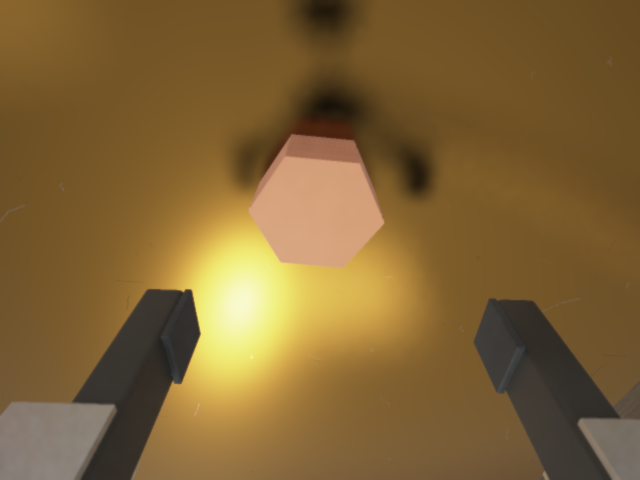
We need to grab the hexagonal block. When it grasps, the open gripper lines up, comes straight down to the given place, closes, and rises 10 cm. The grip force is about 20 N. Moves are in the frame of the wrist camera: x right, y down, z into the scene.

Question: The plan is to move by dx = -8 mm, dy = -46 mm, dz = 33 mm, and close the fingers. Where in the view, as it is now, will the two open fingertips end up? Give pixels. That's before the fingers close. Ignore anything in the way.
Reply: (205, 192) and (429, 199)

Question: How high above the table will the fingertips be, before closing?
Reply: 11 mm

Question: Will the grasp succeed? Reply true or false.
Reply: true

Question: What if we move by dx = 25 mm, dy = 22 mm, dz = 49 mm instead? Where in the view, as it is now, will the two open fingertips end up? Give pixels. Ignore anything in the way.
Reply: (282, 336) and (486, 342)

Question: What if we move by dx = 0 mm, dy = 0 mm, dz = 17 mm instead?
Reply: (212, 303) and (461, 310)

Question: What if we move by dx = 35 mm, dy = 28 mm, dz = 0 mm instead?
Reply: (297, 390) and (580, 399)

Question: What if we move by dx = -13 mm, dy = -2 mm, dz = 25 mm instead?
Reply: (186, 294) and (422, 301)

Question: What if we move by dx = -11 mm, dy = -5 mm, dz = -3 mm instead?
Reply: (162, 298) and (452, 307)

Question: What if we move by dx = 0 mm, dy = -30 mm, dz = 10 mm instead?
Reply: (206, 227) and (468, 235)
